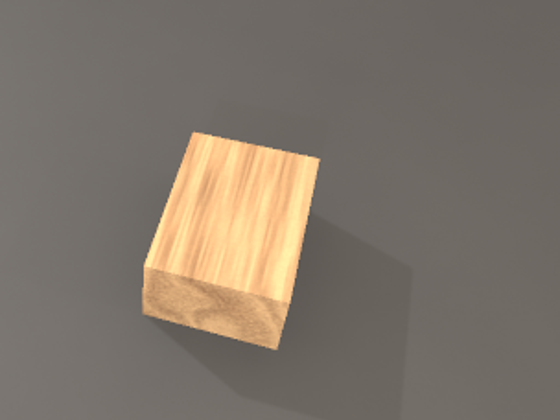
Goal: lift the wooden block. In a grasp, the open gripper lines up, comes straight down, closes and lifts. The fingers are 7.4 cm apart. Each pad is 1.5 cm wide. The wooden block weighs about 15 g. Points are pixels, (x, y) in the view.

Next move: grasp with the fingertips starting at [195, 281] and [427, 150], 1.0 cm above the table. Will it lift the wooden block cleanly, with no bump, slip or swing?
No.
